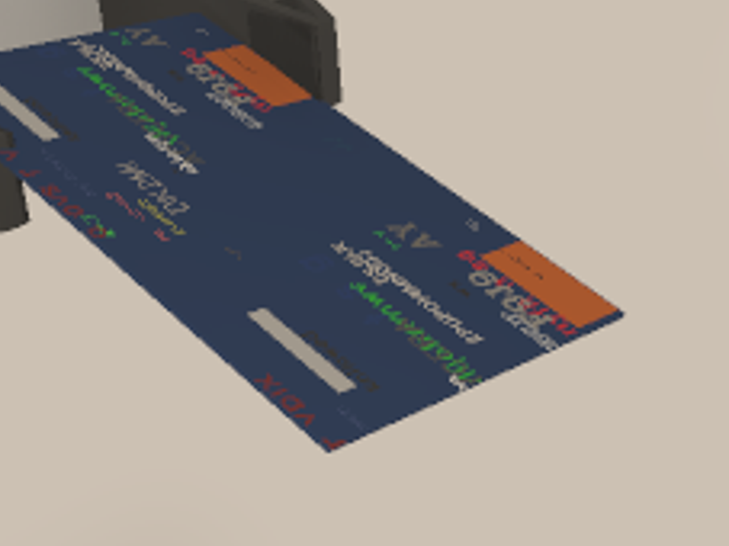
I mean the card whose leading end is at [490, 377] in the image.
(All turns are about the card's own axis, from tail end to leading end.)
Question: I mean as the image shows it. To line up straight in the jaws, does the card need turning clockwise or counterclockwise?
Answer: counterclockwise
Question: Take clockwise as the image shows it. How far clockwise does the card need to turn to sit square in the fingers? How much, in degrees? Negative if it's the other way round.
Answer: -10
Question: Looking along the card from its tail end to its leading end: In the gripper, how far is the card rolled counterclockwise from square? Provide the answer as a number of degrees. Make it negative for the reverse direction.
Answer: 10
